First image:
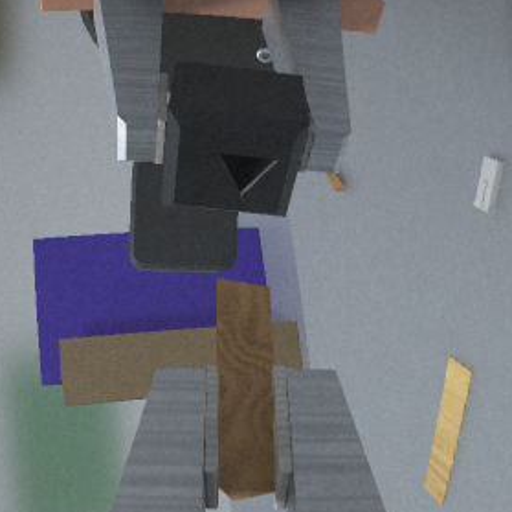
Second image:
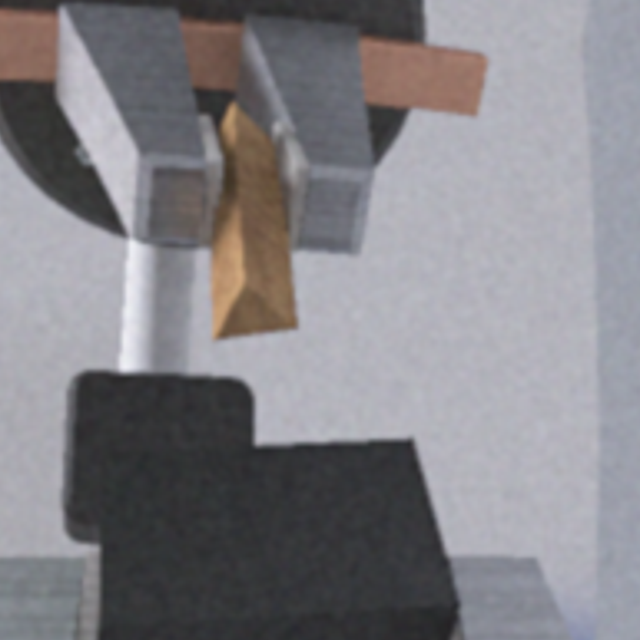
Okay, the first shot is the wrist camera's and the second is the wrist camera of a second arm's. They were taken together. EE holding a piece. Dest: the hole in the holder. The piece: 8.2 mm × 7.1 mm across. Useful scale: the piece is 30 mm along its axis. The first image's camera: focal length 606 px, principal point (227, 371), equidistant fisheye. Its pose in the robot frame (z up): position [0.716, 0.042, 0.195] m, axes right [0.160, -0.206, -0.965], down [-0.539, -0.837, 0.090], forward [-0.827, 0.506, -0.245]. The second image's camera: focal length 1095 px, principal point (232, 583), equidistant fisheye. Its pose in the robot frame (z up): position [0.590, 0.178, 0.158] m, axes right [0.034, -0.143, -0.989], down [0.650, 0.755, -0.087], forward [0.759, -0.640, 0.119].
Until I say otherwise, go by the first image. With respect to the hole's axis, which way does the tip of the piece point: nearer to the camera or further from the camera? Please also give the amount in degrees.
Nearer, 9°
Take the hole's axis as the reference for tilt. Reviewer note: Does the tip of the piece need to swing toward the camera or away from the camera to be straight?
The tip needs to swing 9° away from the camera.
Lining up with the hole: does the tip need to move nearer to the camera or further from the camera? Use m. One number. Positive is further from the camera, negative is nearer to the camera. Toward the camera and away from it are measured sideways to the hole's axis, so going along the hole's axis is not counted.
-0.0052
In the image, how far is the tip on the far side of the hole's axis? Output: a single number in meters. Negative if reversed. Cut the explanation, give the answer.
0.0052
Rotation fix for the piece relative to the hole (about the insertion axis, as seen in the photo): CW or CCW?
CCW
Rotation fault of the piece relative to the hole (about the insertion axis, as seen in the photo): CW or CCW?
CW
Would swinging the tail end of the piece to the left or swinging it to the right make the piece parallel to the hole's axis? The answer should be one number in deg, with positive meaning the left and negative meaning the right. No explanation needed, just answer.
1
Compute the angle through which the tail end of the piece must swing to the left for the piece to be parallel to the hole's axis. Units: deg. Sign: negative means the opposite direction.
1
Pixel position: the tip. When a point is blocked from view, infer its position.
(238, 290)
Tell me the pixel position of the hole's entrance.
(245, 170)
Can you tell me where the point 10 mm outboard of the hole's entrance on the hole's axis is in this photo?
(245, 209)
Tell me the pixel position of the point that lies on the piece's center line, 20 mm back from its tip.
(241, 418)
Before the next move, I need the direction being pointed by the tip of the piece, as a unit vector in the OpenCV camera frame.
[-0.02, -0.91, 0.42]
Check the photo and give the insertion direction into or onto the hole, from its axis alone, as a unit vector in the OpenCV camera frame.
[0.01, -0.84, 0.55]
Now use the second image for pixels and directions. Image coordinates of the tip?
(251, 318)
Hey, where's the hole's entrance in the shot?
(280, 529)
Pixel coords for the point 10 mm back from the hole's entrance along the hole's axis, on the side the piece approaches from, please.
(268, 446)
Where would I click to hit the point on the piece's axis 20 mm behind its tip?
(243, 189)
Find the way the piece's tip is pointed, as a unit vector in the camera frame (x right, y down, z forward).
[0.03, 0.84, -0.53]
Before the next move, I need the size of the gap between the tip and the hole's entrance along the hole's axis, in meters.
0.0219 m
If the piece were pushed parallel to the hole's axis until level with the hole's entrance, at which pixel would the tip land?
(277, 482)
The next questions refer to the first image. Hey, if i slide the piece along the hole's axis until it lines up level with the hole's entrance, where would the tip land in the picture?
(238, 194)
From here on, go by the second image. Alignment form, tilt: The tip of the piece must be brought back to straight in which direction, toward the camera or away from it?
The tip must be brought back 8° toward the camera.
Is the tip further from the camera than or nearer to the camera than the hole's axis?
Nearer
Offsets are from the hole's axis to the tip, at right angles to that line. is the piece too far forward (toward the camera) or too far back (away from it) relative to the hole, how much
too far forward, 5.3 mm
